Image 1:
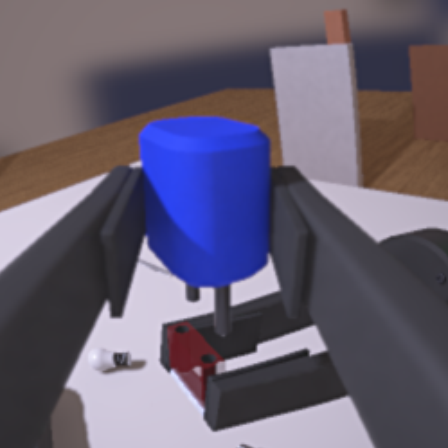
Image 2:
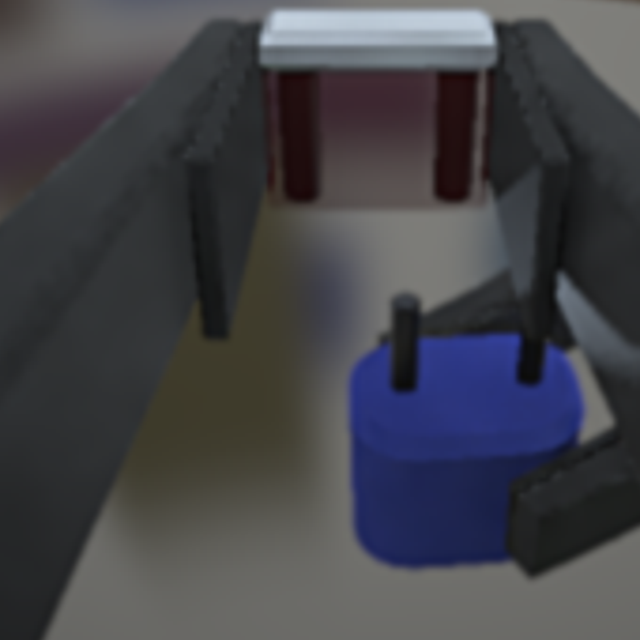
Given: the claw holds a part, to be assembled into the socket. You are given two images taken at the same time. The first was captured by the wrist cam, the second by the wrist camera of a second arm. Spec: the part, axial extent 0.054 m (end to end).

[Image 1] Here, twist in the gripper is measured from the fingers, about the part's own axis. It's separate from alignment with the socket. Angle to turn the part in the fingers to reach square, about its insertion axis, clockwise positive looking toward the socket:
+26°
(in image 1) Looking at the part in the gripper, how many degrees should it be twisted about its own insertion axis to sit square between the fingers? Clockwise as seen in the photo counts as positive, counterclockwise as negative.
26°
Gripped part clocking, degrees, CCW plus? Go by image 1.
+26°
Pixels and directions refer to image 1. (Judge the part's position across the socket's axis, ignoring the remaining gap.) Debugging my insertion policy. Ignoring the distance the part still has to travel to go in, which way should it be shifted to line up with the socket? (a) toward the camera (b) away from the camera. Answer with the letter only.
b
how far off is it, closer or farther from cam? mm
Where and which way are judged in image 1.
closer, 12.9 mm
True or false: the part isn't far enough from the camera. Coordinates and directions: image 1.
True
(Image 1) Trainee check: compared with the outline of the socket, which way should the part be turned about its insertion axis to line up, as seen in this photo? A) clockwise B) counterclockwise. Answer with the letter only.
B
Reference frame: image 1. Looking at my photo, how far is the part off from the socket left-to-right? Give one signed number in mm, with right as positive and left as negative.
+4.1 mm
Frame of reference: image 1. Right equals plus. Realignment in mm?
-4.1 mm
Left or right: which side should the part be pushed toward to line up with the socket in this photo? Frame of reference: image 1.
left
